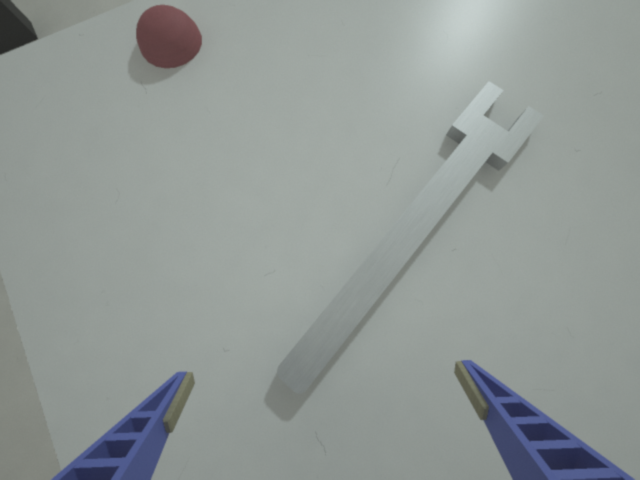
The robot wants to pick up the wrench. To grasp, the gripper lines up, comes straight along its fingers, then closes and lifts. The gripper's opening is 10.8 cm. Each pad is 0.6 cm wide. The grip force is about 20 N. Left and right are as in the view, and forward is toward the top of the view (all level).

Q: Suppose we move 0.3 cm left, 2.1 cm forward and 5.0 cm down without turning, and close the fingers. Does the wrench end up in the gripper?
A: No.
